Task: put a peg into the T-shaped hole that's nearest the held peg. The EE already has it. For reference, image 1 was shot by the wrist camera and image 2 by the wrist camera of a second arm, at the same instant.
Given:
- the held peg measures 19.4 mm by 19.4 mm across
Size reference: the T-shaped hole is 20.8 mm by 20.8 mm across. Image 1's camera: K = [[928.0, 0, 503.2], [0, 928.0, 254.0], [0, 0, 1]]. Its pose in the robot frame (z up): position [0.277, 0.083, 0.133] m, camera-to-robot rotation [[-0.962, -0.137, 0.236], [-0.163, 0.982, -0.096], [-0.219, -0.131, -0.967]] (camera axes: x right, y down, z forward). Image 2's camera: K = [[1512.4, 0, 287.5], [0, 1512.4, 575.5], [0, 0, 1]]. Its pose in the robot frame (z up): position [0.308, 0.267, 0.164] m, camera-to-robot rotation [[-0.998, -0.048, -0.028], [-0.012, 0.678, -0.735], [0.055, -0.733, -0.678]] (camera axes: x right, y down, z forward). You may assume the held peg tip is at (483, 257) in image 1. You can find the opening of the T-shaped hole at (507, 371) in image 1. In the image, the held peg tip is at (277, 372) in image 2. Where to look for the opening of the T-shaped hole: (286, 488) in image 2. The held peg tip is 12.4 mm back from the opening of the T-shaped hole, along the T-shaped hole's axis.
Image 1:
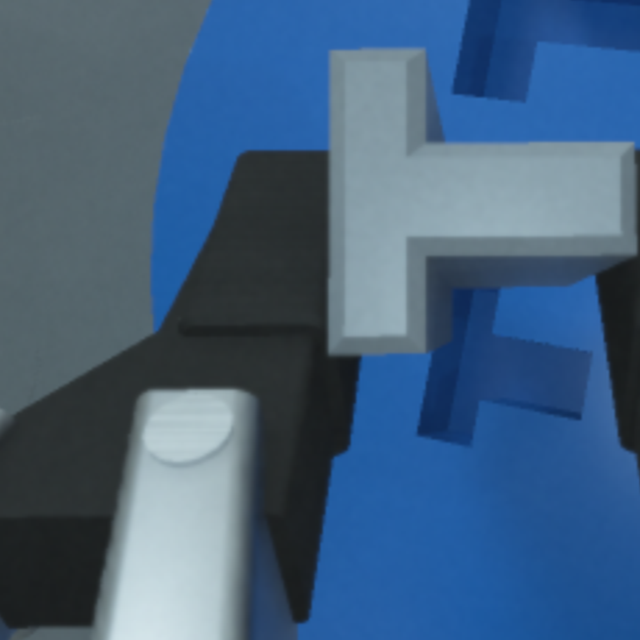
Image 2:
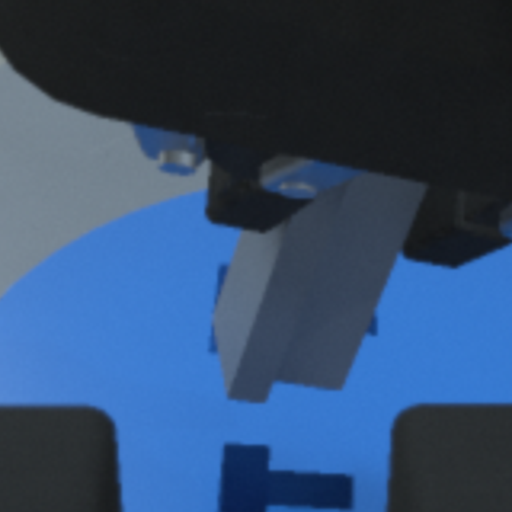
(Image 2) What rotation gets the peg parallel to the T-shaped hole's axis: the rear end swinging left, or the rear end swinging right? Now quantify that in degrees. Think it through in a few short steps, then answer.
Tip at (277, 372)
30 mm back along its center line: (339, 208)
If it were straight, that would be at (287, 197)
The difference has a component of 52.1 px right
At about 7.06 px/mm, that's 52.1 / 7.06 = 7.4 mm
Its rear end leans asin(7.4 / 30) = 14° that way, so its tip points left
So: 14° left
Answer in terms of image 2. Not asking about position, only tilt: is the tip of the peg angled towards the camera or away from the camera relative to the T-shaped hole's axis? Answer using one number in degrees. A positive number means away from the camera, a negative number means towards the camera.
1
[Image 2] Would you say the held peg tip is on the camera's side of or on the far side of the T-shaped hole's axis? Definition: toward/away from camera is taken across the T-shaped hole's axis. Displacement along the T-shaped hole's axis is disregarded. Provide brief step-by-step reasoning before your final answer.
Image 2: tip at (277, 372), T-shaped hole at (286, 488)
Image 1: tip at (483, 257), T-shaped hole at (507, 371)
Let g be the gap along the axis, d the offset away from image 2's camera, and s the offset to the right in image 2
s ≈ -2.6 mm
In image 2 it looks 17.8 mm out along the axis: 0.77 g + 0.63 d = 17.8
In image 1 it looks -13.1 mm across the axis (down is positive): -0.99 d + 0.15 s = -13.1
Solving: g = 12.6 mm, d = 12.8 mm
So: Far side
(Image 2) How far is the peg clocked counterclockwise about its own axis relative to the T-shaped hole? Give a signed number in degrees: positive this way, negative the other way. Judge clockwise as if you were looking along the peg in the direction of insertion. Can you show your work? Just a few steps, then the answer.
Across its tip, its midline runs from (224, 364) to (328, 380)
Matched to the T-shaped hole, that would run from (224, 357) to (329, 386)
So it's rolled about 11° counterclockwise
So: 11
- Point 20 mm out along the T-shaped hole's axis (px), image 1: (467, 369)
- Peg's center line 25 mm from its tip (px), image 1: (483, 236)
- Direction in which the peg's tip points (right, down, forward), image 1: [-0.02, 0.08, 1.00]
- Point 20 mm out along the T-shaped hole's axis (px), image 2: (294, 381)
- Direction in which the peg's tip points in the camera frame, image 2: [-0.30, 0.69, 0.66]
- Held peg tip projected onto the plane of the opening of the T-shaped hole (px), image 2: (273, 436)
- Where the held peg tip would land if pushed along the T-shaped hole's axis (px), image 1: (506, 269)
